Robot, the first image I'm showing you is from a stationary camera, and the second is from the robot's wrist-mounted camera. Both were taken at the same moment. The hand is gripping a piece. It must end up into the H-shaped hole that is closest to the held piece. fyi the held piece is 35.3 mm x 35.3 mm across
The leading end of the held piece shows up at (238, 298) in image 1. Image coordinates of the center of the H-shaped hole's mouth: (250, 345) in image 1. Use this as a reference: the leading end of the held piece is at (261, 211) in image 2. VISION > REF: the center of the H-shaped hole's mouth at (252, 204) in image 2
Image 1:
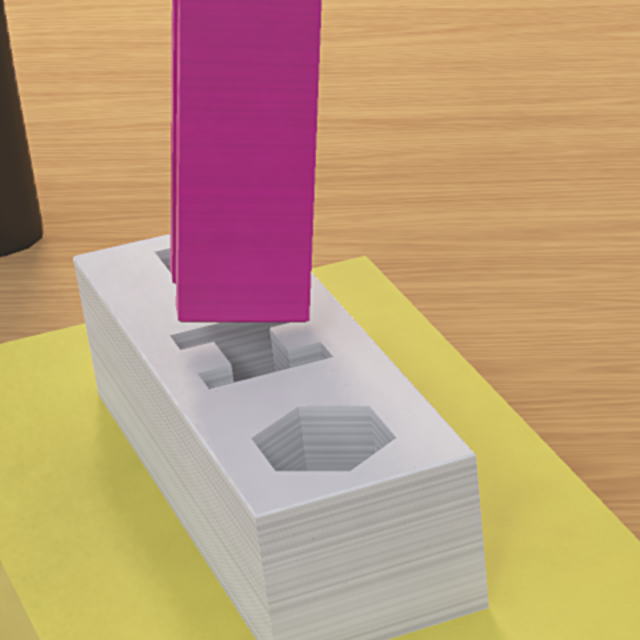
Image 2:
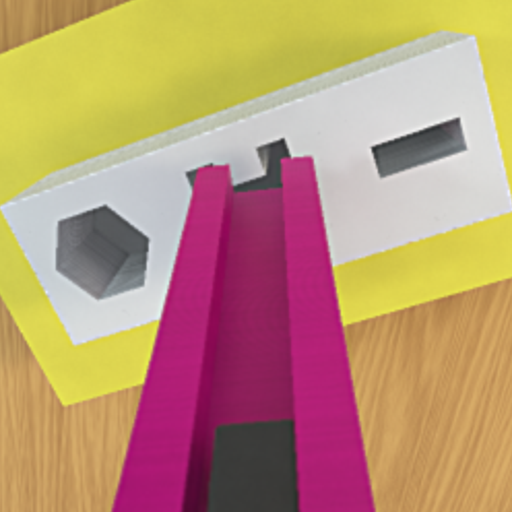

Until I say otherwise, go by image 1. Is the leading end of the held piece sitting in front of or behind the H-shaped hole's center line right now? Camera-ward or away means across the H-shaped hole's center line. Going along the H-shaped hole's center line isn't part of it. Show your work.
Image 1: leading end at (238, 298), H-shaped hole at (250, 345)
Image 2: leading end at (261, 211), H-shaped hole at (252, 204)
Let g be the gap along the axis, d the offset away from image 1's camera, and s the offset to the right in image 1
s ≈ -1.4 mm
In image 1 it looks 13.5 mm out along the axis: 0.89 g + 0.46 d = 13.5
In image 2 it looks 3.5 mm across the axis (right is positive): 0.95 d + 0.32 s = 3.5
Solving: g = 13.0 mm, d = 4.2 mm
So: Behind
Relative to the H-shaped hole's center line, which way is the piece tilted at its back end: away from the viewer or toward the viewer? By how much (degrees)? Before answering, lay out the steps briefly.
If it were straight, the piece would be seen about 64° from end-on
It's seen about 66° from end-on
Its back end leans 66 - 64 = 2° away from the viewer, so its leading end points toward the viewer
So: Away, 2 degrees
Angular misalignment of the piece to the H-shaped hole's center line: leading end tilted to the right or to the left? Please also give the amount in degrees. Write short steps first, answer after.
Leading end at (238, 298)
50 mm back along its center line: (242, 126)
If it were straight, that would be at (214, 130)
The difference has a component of 28.2 px to the right
At about 3.81 px/mm, that's 28.2 / 3.81 = 7.4 mm
Its back end leans asin(7.4 / 50) = 9° that way, so its leading end points to the left
So: Left, 9 degrees
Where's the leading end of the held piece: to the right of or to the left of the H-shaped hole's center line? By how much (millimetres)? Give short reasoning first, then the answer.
Leading end at (238, 298), H-shaped hole at (250, 345)
Gap along the axis ≈ 13.1 mm
Pushed straight in, it lands at (244, 339)
Its miss has a component of 5.0 px to the left
Scale that way ≈ 3.62 px/mm
Offset = 5.0 / 3.62 = 1.4 mm
So: Left, 1.4 mm
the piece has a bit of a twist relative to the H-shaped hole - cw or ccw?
cw
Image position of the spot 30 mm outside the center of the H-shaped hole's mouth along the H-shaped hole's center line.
(236, 248)
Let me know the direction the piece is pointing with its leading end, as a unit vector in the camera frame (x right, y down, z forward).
[-0.11, 0.88, 0.47]
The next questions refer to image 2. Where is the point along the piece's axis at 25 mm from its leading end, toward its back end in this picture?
(261, 249)
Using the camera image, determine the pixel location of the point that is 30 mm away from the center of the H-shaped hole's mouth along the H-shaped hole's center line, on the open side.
(245, 233)
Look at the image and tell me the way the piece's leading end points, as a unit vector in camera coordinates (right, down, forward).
[0.00, -0.51, 0.86]
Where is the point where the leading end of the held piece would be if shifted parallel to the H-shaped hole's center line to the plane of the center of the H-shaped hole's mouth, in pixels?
(264, 199)
